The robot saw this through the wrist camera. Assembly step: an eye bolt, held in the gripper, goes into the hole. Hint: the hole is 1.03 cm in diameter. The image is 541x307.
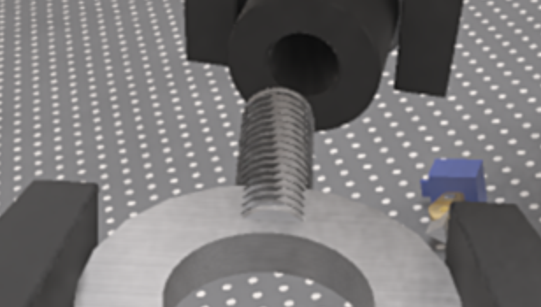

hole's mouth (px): [302, 66]
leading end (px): [277, 116]
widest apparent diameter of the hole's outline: 72 px
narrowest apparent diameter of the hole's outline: 62 px
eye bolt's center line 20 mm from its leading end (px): [273, 205]
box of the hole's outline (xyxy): [267, 34, 338, 98]
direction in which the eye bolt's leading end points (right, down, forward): [0.04, -0.57, 0.82]
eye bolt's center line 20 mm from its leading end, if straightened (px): [243, 200]
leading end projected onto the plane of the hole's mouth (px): [293, 78]
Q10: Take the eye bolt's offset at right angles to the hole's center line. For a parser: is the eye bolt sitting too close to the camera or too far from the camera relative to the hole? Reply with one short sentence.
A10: It is too far from the camera.
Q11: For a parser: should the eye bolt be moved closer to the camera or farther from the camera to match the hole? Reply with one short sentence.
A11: It should be moved closer to the camera.
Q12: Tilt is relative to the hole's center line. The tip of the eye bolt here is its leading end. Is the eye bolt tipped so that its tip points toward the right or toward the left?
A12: Its tip points toward the left.
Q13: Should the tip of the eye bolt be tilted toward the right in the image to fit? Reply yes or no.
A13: yes
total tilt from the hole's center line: 11 degrees
